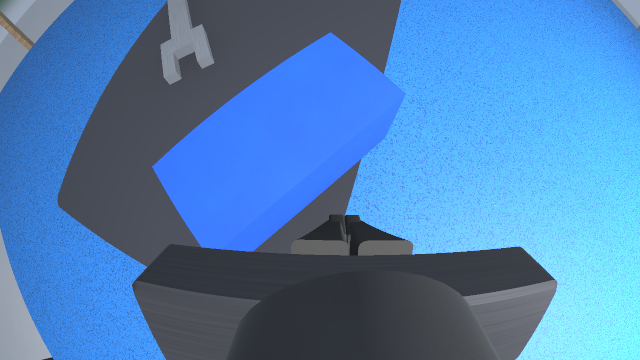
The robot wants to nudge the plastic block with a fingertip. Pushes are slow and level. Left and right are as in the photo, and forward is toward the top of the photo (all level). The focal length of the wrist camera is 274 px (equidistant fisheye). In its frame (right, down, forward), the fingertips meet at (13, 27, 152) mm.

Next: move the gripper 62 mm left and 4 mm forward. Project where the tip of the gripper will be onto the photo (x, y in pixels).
(236, 218)

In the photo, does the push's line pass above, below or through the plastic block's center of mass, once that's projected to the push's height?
Below it

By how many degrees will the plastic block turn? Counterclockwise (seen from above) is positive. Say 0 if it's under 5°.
-21
